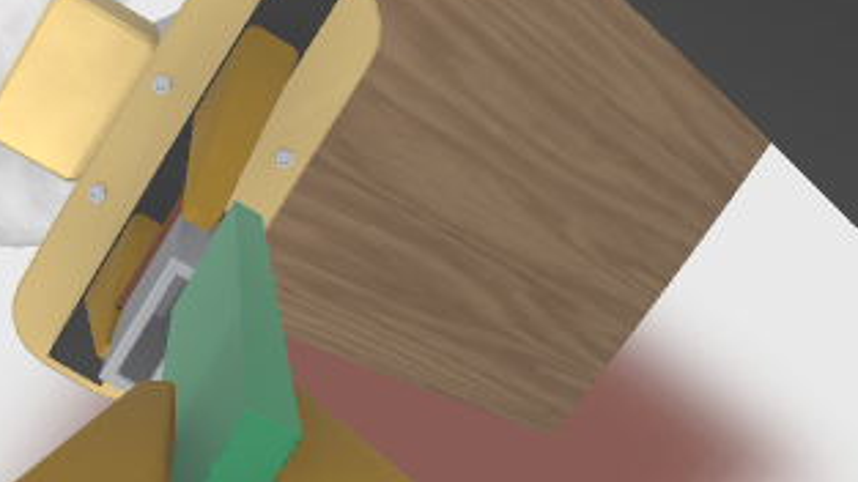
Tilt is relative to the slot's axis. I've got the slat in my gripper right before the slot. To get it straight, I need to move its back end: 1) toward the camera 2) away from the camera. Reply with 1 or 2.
2

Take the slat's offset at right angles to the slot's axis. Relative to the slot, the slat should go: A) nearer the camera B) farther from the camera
B

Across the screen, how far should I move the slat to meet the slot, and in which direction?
6.6 mm to the left

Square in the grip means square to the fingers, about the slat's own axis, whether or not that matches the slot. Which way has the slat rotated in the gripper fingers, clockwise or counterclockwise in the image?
Clockwise

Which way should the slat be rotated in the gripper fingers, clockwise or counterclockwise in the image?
Counterclockwise

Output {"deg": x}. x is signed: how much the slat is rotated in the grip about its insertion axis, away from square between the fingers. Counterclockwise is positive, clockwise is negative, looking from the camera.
{"deg": -28}
